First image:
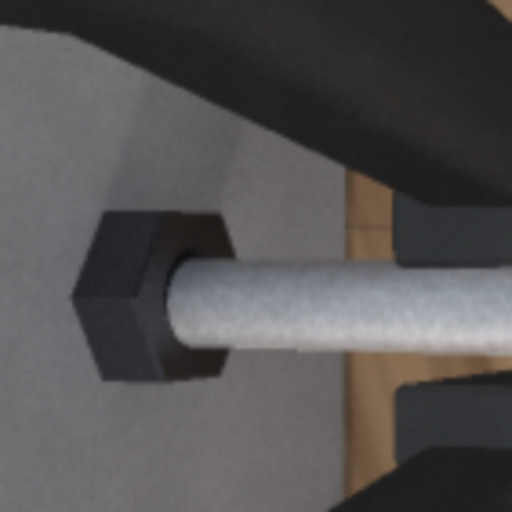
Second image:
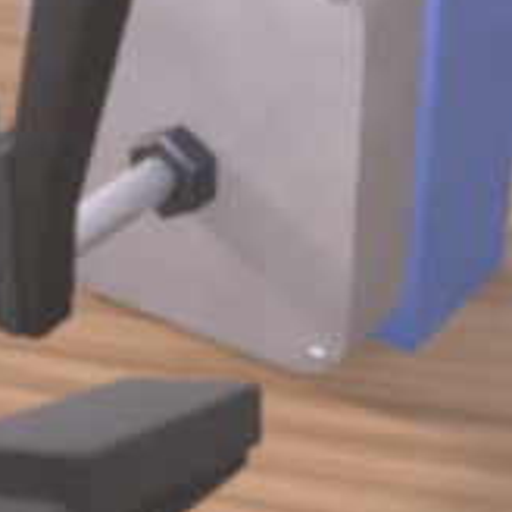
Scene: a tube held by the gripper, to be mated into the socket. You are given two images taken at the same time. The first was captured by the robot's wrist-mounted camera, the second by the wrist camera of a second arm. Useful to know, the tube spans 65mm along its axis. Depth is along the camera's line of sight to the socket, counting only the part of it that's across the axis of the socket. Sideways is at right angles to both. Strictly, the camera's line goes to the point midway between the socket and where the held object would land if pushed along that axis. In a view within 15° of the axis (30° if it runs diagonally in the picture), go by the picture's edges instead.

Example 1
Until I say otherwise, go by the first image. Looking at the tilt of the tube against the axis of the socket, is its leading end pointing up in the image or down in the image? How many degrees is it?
0.0 degrees

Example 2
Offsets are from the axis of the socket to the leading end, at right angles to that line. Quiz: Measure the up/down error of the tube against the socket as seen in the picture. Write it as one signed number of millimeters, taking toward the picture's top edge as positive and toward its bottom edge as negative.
-0.6 mm
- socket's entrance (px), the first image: (195, 296)
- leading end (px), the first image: (194, 302)
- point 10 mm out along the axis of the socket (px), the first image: (286, 297)
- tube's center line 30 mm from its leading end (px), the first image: (480, 307)
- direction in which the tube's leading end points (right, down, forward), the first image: [-0.92, 0.00, 0.38]
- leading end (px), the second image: (158, 177)
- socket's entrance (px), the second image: (161, 179)
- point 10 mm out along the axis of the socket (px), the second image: (130, 201)
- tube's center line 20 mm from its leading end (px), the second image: (94, 221)
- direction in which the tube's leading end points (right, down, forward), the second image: [0.59, -0.36, 0.73]
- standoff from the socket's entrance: 0.1 mm
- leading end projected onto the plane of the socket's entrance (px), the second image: (159, 177)
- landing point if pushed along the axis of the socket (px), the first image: (193, 302)
